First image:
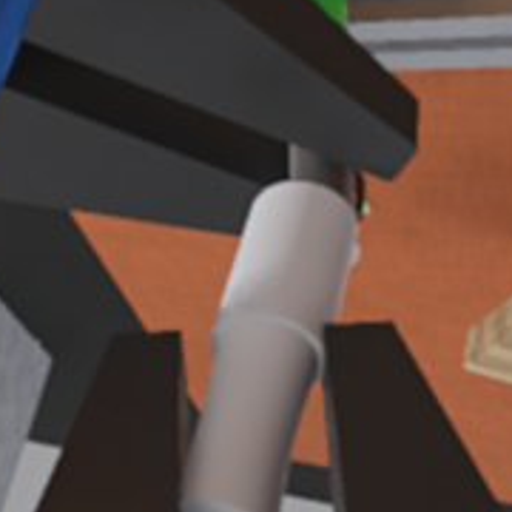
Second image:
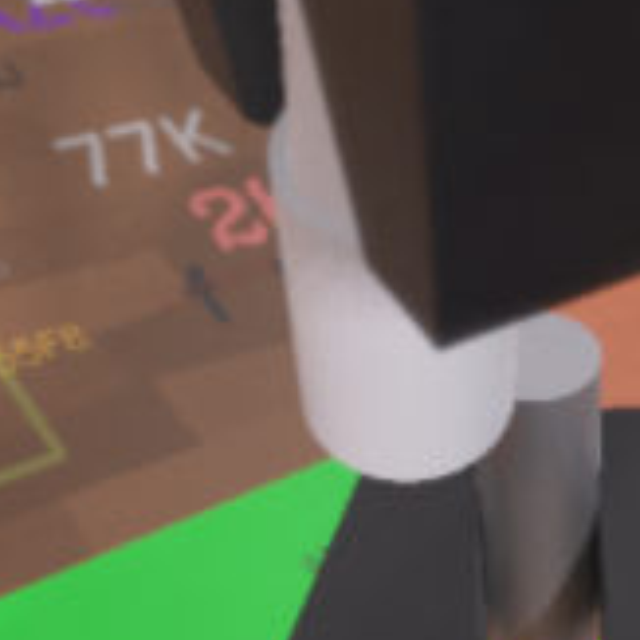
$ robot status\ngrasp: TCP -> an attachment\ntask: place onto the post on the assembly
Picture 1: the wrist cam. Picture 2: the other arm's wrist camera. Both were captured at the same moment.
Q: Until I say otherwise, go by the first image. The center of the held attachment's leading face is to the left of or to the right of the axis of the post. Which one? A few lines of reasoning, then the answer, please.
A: Leading end at x=305, y=220, post at x=325, y=253
Gap along the axis ≈ 3.8 mm
Pushed straight on, it lands at x=304, y=197
Its miss has a component of 18.9 px to the left
Scale that way ≈ 8.39 px/mm
Offset = 18.9 / 8.39 = 2.3 mm
Answer: Left
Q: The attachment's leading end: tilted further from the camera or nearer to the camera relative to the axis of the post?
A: Further
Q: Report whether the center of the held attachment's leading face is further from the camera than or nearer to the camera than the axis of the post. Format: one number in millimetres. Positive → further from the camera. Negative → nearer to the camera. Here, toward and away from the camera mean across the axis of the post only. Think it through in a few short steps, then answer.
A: The first image: leading end at x=305, y=220, post at x=325, y=253
The second image: leading end at x=408, y=392, post at x=535, y=355
Let g be the gap along the axis, d the offset away from the first image's camera, and s the offset to the right in the first image
s ≈ -2.3 mm
In the first image it looks -3.9 mm out along the axis: 0.74 g + 0.67 d + 0.01 s = -3.9
In the second image it looks -7.4 mm across the axis (right is positive): 0.86 d - 0.52 s = -7.4
Solving: g = 3.8 mm, d = -10.0 mm
Answer: -10.0
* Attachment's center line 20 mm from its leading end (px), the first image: x=268, y=351
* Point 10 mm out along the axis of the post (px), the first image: x=328, y=316
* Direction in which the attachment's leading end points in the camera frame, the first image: [0.28, -0.69, 0.67]
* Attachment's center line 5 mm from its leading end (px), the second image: x=406, y=341
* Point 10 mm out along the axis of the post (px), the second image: x=532, y=229
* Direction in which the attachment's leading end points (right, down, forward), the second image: [0.01, 0.60, 0.80]
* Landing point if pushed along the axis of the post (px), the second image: x=412, y=438
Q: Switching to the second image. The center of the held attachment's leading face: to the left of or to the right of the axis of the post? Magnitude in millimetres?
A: 7.8 mm left
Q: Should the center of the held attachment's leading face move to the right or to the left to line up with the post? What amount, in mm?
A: 7.8 mm right
